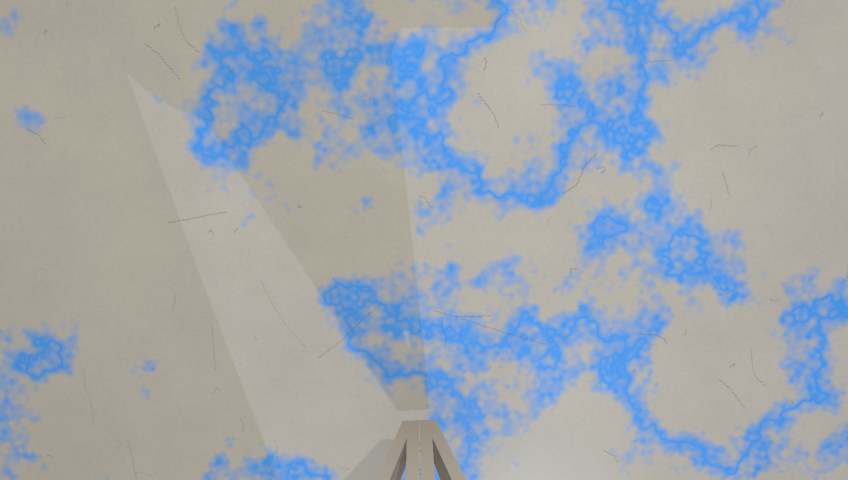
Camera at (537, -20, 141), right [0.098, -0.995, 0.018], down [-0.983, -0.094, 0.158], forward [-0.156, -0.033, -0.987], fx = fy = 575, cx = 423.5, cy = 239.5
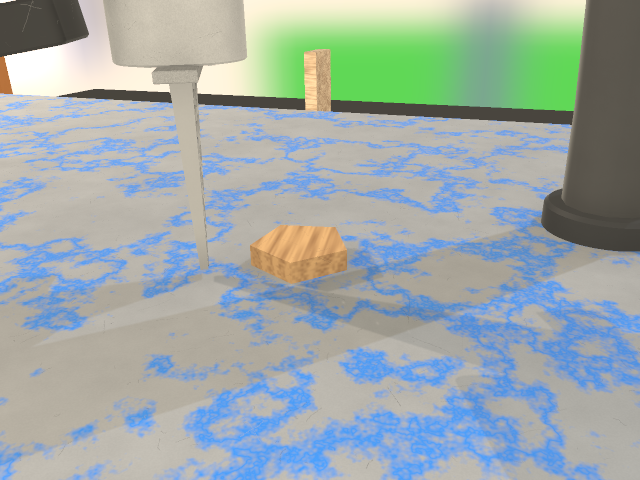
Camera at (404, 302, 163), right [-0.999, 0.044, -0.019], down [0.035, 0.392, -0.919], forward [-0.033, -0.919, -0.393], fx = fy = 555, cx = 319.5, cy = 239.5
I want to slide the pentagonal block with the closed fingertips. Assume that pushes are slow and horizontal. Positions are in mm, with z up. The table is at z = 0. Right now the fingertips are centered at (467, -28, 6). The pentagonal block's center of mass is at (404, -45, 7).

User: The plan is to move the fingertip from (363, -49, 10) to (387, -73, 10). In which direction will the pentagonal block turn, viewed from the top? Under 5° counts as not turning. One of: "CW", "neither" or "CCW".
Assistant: CCW
